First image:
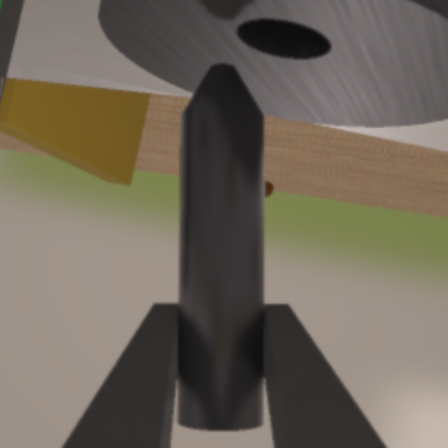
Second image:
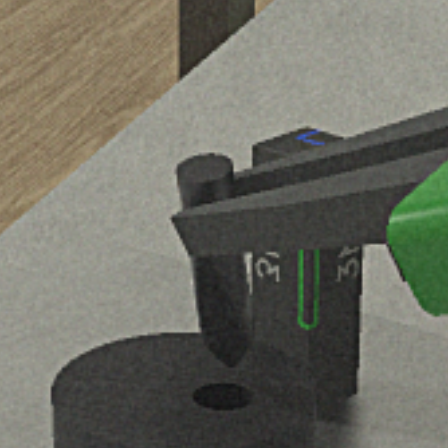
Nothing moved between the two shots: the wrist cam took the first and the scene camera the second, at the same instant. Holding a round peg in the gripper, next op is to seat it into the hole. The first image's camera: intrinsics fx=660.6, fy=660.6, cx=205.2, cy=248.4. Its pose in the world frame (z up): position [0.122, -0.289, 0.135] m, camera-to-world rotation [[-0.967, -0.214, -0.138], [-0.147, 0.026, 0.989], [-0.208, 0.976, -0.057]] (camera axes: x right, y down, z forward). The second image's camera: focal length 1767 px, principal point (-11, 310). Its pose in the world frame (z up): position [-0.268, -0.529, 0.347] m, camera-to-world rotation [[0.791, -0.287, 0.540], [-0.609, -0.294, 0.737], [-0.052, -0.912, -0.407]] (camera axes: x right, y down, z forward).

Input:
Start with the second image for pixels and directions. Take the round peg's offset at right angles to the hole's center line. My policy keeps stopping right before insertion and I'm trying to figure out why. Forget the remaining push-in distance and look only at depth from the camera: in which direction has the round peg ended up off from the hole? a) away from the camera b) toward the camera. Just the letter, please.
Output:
a
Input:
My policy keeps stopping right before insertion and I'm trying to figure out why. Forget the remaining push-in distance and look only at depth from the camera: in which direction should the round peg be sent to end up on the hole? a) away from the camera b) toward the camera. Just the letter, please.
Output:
b
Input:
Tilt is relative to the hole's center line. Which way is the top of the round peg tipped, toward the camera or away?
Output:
toward
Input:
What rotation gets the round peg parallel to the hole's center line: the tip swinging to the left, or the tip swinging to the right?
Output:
Left
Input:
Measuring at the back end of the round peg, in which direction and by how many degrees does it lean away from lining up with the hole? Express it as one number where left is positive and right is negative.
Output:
+6.8°
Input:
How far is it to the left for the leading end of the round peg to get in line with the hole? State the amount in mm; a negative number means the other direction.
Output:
+2.9
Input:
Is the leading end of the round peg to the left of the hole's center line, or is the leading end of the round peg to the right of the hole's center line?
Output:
Right
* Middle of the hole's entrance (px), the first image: (283, 40)
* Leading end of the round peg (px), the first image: (222, 67)
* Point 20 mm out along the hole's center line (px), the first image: (263, 134)
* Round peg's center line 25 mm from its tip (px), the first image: (221, 184)
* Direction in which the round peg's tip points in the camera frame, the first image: [0.01, -1.00, 0.06]
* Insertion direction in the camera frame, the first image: [0.21, -0.98, 0.06]
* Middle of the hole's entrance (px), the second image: (222, 396)
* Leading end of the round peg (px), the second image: (231, 362)
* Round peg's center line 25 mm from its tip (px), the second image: (222, 300)
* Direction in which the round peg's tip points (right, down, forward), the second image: [0.19, 0.83, 0.53]
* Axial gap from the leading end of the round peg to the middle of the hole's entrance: 6.6 mm
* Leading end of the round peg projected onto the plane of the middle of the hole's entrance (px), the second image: (231, 380)
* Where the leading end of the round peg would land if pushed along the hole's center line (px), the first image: (228, 38)
